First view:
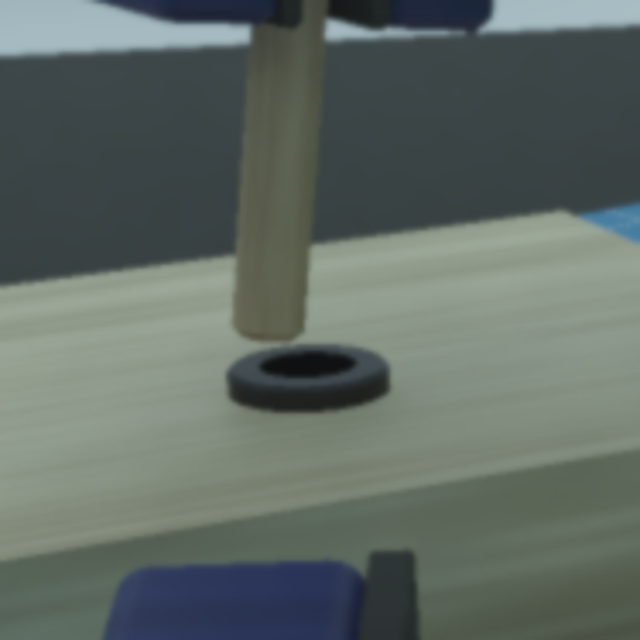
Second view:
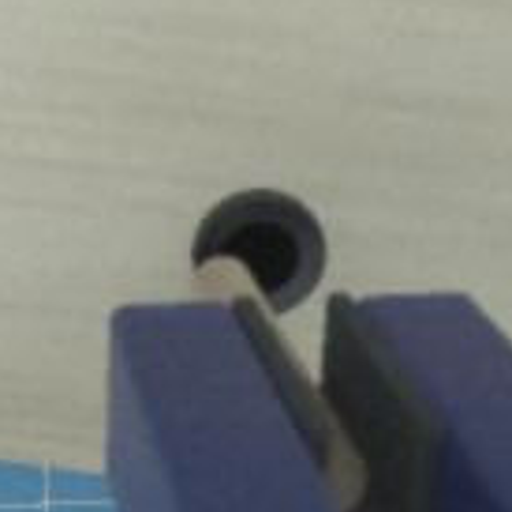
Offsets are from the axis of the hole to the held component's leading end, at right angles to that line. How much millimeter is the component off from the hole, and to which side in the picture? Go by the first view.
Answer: 3 mm to the left

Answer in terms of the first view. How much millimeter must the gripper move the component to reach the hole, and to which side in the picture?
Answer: 3 mm to the right

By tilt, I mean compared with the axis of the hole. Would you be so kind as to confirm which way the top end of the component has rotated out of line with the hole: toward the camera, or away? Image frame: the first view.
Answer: Away

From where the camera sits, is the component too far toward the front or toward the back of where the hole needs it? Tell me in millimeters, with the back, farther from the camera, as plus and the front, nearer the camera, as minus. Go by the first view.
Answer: -3 mm

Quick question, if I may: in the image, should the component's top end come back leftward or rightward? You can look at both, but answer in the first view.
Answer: It should come back 7° leftward.
